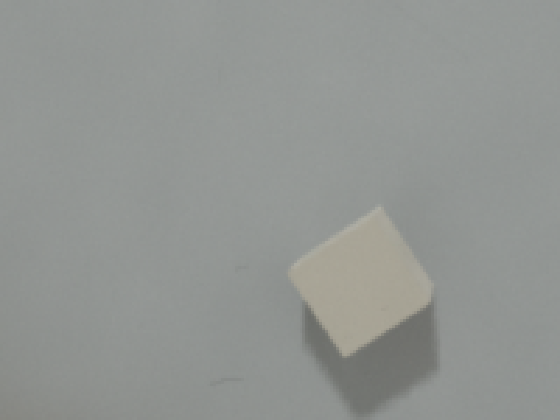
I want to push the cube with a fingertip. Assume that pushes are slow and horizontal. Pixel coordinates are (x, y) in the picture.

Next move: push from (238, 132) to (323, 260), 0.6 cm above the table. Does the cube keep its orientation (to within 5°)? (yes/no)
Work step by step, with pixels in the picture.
In the picture, it goes mostly down.
The center of mass is at (363, 279). Projected to the push's height, it's at (365, 275).
The push's line passes left of the center of mass.
Pushing down, left of the center of mass, turns it counterclockwise.
Answer: no
